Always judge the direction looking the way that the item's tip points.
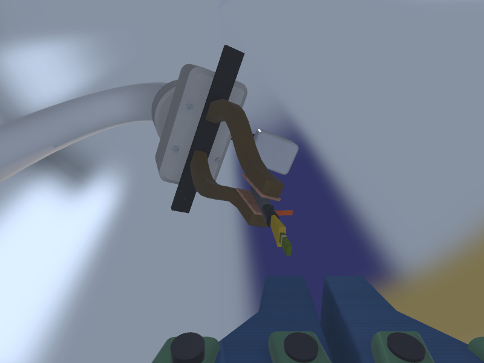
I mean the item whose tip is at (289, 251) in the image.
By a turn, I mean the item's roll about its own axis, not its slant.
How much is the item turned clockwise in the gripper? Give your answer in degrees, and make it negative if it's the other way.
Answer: 18
